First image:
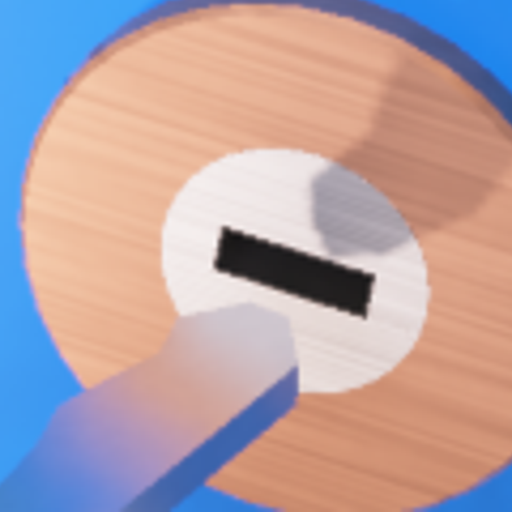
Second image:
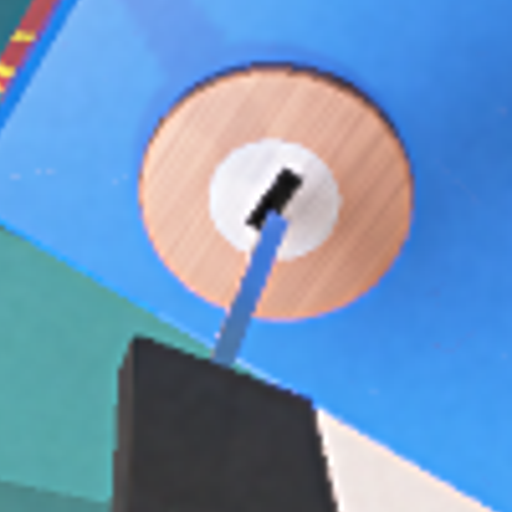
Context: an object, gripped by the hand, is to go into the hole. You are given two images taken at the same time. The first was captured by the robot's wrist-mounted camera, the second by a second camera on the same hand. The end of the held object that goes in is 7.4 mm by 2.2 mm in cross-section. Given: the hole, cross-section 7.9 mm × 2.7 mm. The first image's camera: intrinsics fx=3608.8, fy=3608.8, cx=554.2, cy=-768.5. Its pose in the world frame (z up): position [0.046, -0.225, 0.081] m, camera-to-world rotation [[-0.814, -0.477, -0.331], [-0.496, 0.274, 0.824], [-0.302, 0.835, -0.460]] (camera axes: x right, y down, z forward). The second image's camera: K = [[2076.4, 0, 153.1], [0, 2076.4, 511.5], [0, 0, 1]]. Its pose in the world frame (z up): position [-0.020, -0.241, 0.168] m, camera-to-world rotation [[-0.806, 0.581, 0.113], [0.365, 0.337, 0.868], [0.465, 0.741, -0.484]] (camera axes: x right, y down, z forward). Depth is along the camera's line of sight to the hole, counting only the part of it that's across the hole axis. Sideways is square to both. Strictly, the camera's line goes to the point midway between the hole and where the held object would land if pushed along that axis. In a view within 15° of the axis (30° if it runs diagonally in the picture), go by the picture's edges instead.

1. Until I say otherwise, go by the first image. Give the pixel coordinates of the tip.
(268, 329)
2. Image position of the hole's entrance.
(294, 271)
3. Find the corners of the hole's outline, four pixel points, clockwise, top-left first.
(221, 223), (376, 274), (366, 319), (212, 269)
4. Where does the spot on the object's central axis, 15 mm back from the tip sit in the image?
(73, 484)
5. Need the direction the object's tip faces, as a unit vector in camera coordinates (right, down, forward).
[0.50, -0.20, 0.84]
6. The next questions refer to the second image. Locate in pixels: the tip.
(276, 220)
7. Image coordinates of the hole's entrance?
(274, 201)
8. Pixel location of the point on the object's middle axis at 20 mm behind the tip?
(222, 356)
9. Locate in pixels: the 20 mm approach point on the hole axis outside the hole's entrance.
(253, 294)
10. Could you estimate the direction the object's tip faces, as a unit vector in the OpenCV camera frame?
[0.29, -0.73, 0.61]
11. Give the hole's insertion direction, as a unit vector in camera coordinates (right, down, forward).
[0.15, -0.56, 0.81]
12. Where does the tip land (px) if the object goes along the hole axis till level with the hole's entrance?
(280, 204)
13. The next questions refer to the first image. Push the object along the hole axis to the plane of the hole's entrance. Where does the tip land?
(292, 283)
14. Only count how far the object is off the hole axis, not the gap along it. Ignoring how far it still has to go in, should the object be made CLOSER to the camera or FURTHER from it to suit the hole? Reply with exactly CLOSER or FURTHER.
CLOSER
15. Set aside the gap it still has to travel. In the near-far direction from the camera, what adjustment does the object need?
Move it nearer the camera.
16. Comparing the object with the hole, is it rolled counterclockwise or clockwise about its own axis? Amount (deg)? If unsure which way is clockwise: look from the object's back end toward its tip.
Counterclockwise, 10°
